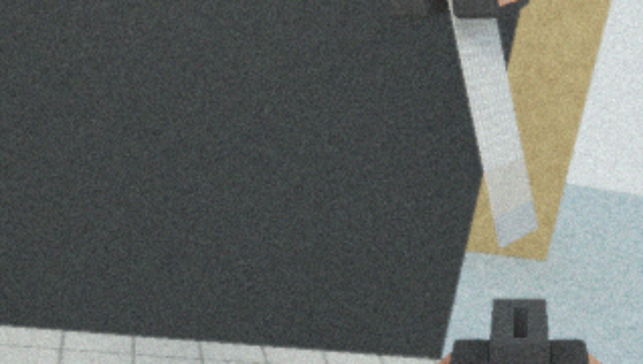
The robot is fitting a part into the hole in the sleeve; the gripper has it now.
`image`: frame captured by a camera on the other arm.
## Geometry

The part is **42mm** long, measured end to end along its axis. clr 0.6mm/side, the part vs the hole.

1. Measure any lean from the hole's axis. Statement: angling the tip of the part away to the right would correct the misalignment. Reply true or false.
false
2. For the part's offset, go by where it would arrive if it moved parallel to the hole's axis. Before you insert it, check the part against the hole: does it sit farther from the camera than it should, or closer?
Farther
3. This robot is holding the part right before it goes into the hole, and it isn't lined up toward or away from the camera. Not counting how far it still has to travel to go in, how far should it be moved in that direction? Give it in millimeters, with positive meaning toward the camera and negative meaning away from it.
+2 mm
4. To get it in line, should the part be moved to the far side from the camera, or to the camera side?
To the camera side, 2 mm.
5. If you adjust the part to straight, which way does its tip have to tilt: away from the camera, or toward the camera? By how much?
Away from the camera, 5 degrees
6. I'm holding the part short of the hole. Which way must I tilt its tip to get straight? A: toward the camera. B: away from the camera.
B
